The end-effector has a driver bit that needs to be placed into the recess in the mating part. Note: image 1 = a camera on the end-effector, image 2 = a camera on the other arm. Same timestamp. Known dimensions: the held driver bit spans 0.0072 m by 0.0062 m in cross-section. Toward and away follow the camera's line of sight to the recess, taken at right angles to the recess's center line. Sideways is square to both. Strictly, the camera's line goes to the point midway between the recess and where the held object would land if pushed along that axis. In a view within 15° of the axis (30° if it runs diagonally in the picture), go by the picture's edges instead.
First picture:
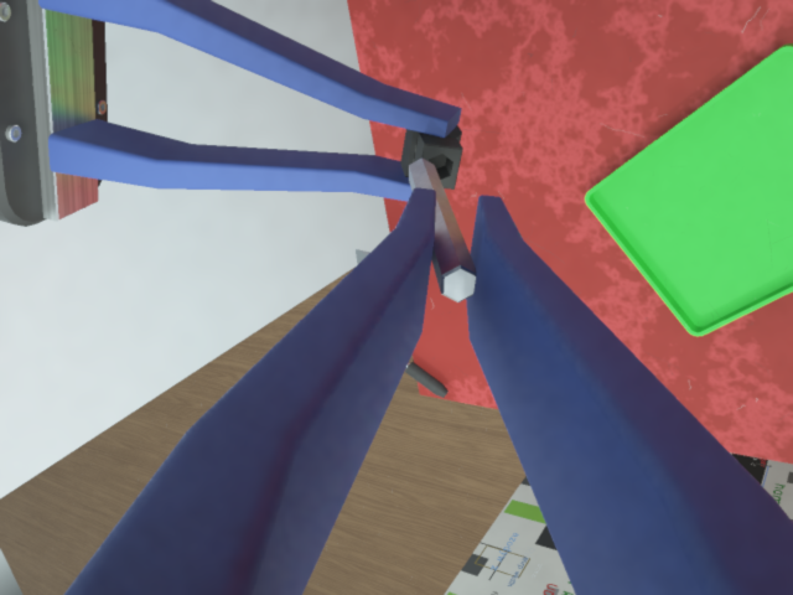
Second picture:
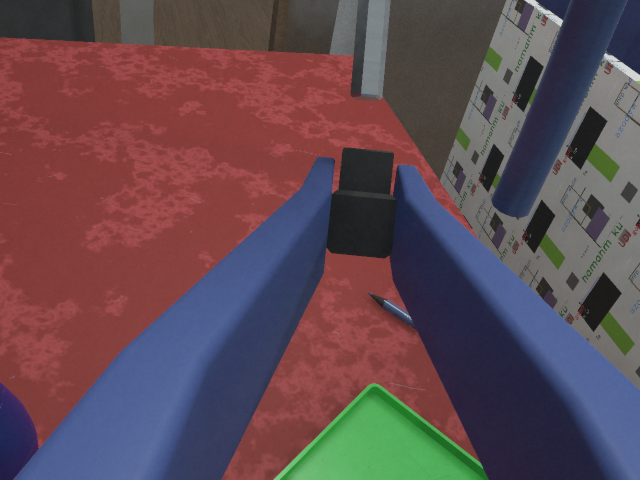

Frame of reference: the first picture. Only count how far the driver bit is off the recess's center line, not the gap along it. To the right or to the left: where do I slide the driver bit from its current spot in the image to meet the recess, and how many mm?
To the right, 4.7 mm
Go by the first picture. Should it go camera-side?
No.
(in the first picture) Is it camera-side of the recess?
Yes.
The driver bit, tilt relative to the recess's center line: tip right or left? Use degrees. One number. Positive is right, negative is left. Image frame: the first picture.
1.3
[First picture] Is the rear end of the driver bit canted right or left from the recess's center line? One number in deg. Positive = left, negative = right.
1.3
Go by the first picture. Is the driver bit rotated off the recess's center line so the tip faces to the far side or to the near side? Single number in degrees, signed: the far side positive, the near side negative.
2.2
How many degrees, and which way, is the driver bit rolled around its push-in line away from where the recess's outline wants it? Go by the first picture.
8.5° counterclockwise.
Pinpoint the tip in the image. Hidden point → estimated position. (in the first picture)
[421, 171]
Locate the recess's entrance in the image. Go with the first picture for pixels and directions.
[439, 167]
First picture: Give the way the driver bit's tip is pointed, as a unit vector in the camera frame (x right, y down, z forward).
[-0.06, -0.46, 0.88]
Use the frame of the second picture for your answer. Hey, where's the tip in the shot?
[366, 98]
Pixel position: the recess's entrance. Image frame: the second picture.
[367, 152]
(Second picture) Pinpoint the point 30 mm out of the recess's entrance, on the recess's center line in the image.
[380, 22]
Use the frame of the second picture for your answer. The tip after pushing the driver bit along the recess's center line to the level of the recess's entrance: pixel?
[361, 147]
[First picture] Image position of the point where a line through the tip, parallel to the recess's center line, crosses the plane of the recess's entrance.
[415, 157]
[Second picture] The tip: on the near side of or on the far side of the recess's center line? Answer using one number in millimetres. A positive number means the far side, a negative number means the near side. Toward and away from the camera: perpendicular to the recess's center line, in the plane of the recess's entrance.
-7.0
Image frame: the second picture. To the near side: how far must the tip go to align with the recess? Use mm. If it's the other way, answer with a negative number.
-7.0
